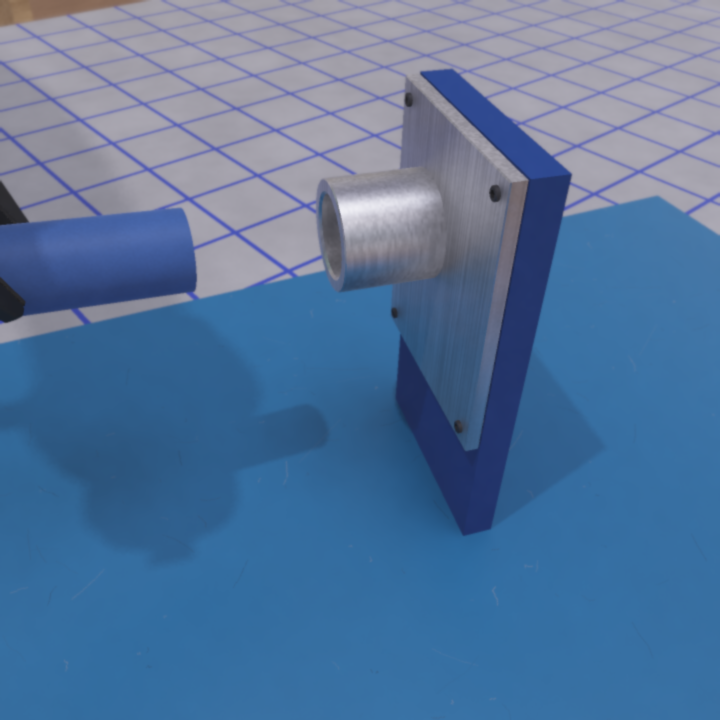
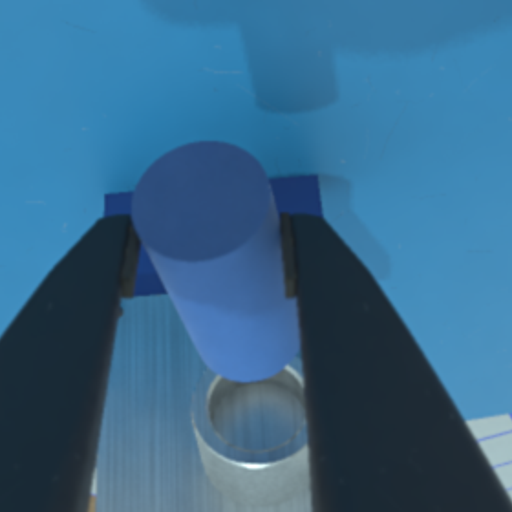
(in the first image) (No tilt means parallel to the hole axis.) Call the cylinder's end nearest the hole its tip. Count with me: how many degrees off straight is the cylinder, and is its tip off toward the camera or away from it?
7 degrees, away from the camera.

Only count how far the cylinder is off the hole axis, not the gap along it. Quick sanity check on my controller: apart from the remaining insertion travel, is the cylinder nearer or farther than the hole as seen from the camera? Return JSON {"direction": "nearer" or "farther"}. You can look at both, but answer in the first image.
{"direction": "nearer"}

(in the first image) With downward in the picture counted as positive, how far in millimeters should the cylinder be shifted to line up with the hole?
+1.6 mm

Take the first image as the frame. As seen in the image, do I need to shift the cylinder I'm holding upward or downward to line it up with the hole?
downward
